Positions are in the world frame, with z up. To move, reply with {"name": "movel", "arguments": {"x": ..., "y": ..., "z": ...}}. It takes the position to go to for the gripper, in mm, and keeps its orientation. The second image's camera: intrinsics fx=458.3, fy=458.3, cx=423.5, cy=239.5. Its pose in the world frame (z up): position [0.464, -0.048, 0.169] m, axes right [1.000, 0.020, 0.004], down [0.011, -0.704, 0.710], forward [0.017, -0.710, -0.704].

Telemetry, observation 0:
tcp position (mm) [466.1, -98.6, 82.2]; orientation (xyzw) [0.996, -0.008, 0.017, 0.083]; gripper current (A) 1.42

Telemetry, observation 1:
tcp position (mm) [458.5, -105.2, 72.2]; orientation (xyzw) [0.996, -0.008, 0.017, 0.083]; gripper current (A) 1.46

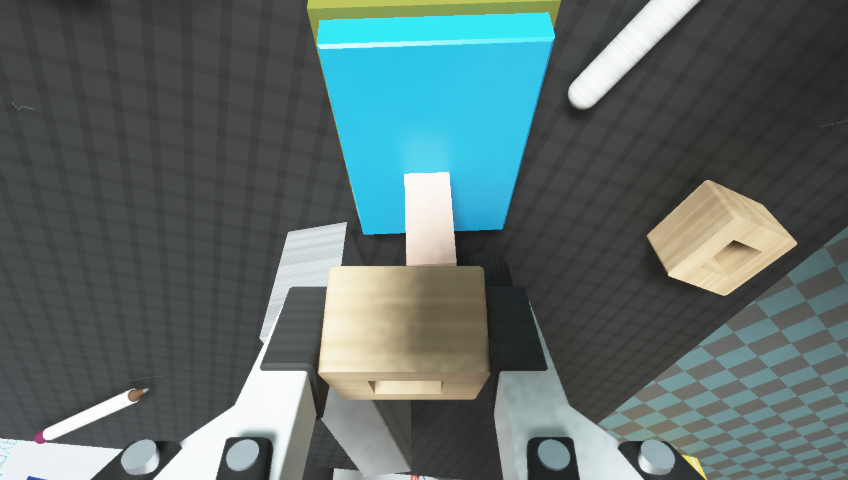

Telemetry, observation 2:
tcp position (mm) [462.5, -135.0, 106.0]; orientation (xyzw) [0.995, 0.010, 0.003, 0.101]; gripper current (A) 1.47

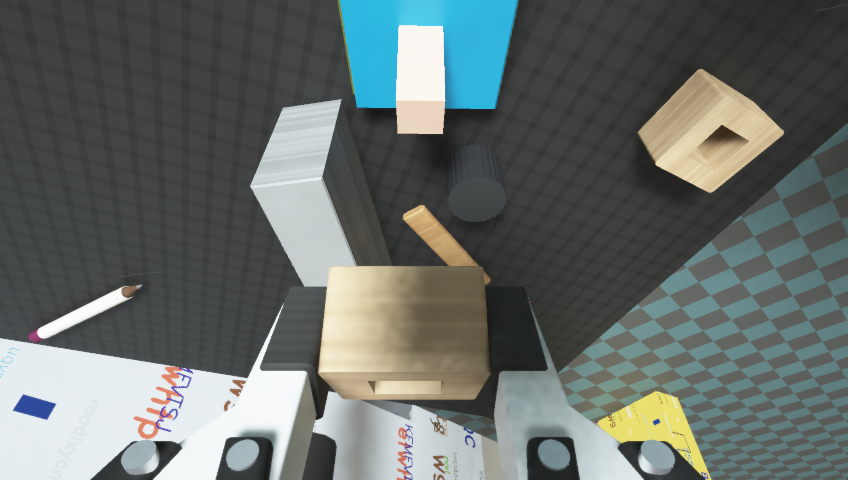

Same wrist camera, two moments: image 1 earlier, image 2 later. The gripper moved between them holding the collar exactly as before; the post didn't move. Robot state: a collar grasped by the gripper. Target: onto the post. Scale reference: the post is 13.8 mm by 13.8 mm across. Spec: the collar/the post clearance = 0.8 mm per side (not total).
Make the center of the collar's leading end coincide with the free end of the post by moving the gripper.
{"name": "movel", "arguments": {"x": 465.0, "y": -118.1, "z": 54.4}}

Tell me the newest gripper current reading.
1.47 A

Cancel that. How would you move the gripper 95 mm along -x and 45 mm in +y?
{"name": "movel", "arguments": {"x": 367.5, "y": -90.0, "z": 106.0}}
